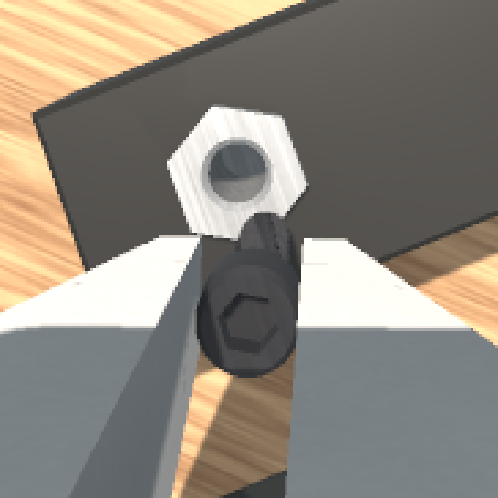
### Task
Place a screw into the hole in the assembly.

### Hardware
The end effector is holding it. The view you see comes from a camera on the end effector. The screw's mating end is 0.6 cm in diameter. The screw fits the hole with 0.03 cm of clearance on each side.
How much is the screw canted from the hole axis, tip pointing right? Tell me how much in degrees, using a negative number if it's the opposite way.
0.0
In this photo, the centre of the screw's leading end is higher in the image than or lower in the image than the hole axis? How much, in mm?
Lower, 7 mm
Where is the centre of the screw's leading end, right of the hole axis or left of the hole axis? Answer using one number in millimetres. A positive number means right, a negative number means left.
3
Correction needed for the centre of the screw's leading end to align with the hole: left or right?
Left
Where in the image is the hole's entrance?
(237,174)
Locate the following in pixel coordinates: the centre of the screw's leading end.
(265,237)
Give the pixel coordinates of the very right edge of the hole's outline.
(266,174)
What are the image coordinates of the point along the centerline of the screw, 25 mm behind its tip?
(249,317)
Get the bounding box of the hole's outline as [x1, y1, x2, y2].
[207, 144, 266, 204]
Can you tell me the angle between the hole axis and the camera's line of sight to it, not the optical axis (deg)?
12.7 deg
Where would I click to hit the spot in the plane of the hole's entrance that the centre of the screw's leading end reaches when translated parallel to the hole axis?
(265,237)
